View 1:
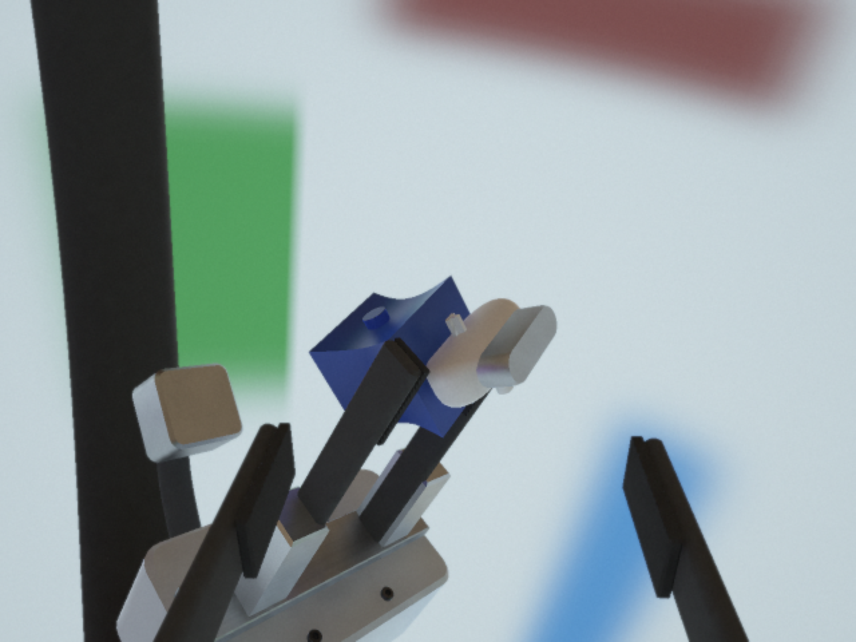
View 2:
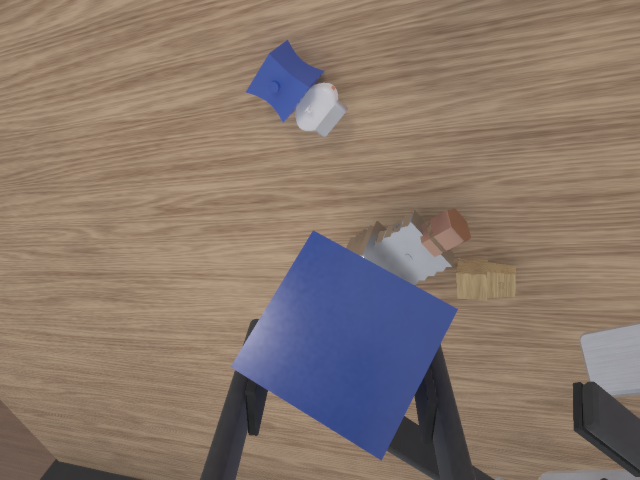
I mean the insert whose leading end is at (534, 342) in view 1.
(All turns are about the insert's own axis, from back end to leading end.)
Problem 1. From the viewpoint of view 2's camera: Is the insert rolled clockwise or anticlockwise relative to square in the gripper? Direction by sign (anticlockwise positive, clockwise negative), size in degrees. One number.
-28
